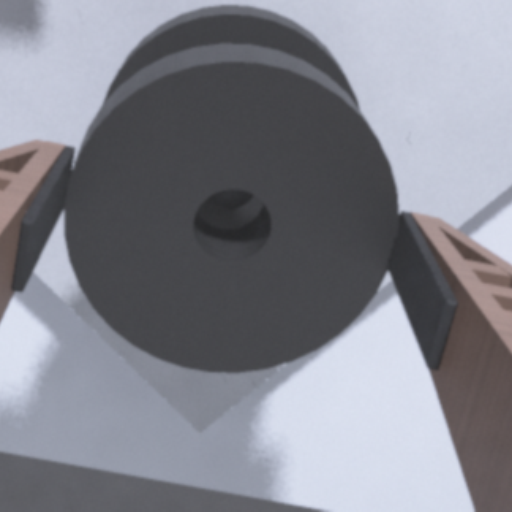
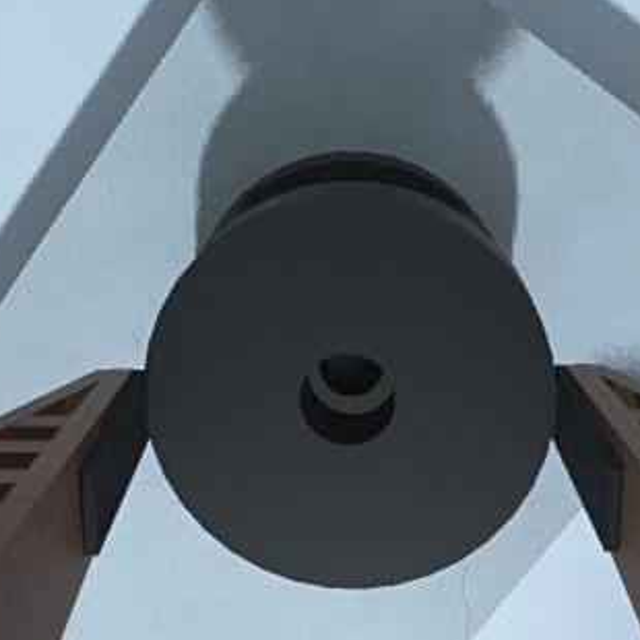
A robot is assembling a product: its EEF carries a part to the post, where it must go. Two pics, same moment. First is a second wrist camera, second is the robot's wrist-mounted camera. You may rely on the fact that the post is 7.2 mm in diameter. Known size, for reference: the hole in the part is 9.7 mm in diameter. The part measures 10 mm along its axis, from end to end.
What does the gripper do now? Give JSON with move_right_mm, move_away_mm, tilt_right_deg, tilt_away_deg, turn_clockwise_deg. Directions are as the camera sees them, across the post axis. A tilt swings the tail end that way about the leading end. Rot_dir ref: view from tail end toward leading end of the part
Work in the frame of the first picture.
{"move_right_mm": 0.2, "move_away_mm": -0.5, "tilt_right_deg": -3, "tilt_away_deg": -2, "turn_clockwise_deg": 0}
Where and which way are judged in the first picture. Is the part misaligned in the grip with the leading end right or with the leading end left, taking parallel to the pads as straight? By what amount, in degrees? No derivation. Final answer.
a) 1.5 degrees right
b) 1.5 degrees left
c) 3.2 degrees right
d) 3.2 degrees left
d
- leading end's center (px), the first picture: [228, 195]
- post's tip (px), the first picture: [230, 184]
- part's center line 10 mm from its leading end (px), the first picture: [232, 225]
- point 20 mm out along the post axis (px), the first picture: [230, 240]
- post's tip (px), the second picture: [351, 366]
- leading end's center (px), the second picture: [352, 371]
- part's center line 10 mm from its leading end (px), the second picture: [347, 399]
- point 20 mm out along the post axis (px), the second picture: [352, 429]
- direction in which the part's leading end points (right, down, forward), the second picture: [0.07, -0.23, 0.97]
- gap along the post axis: 3.4 mm
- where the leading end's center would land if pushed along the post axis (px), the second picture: [352, 362]
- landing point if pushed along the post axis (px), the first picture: [228, 187]
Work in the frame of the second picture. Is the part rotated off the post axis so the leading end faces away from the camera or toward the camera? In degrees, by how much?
away, 1.3 degrees
